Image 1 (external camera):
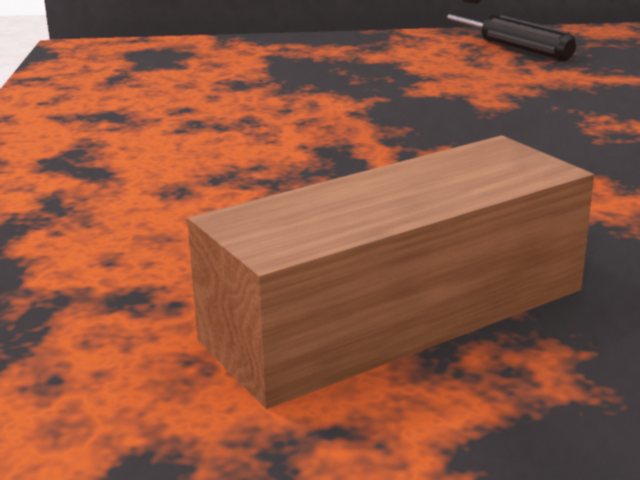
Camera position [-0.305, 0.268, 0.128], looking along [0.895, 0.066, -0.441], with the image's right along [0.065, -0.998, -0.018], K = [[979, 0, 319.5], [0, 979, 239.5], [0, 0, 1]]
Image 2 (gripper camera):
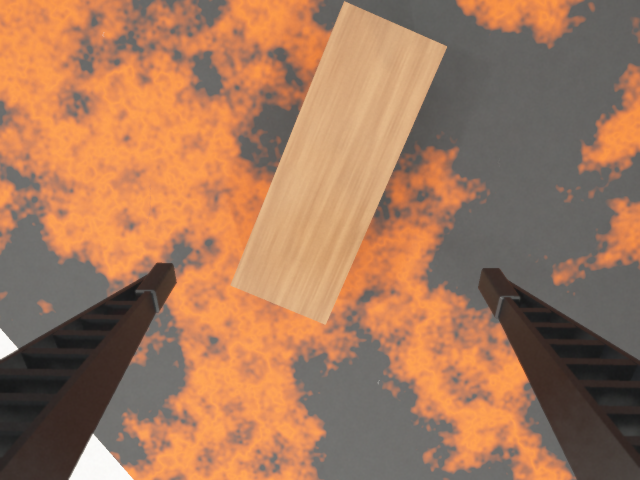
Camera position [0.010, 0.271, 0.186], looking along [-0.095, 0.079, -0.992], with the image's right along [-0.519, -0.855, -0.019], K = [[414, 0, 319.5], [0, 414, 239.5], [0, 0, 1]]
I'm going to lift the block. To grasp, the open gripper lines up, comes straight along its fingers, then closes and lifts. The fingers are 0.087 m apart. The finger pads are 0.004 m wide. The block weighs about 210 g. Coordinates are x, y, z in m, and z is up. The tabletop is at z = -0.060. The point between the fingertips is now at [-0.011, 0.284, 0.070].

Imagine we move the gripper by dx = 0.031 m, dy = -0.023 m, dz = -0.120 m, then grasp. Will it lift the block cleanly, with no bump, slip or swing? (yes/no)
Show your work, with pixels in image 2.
Open fingertips: [256, 163] and [410, 165]
Their height above the table: 0.010 m
Way in: clear.
The fingers overlap it by 0.043 m from their tips.
Width at the pads: 0.062 m
Once gripped, the pads press on it about 20° from head-on.
Weight: about 210 g
Center of mass: [333, 172]
The pads can hold that.
Answer: yes
